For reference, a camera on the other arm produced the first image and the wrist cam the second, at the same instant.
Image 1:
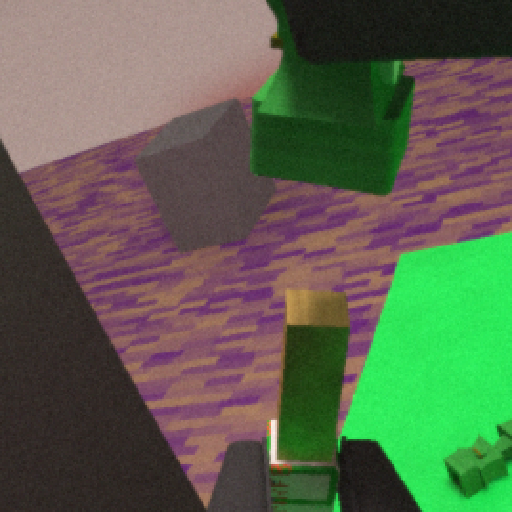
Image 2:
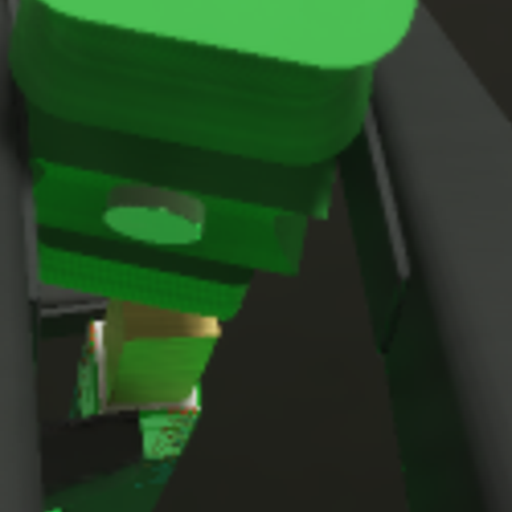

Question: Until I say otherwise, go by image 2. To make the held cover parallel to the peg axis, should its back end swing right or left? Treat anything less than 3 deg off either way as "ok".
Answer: ok
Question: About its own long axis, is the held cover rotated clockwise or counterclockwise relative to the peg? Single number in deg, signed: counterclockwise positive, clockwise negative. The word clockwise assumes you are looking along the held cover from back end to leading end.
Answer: -16
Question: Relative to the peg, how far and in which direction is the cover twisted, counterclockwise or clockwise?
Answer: It's twisted 16° clockwise.
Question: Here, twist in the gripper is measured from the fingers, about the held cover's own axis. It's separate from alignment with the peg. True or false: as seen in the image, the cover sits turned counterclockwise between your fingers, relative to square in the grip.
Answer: False
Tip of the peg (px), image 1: [317, 307]
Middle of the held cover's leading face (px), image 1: [332, 158]
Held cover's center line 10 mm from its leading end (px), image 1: [337, 93]
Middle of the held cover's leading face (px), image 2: [153, 208]
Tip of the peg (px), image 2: [168, 294]
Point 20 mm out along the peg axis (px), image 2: [188, 235]
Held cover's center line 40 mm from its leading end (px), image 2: [198, 32]
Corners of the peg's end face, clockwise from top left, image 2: [119, 253], [211, 248], [218, 335], [125, 340]
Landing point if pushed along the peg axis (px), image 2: [130, 295]
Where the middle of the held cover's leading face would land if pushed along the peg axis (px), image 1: [317, 322]
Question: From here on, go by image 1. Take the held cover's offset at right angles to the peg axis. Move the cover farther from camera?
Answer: Yes
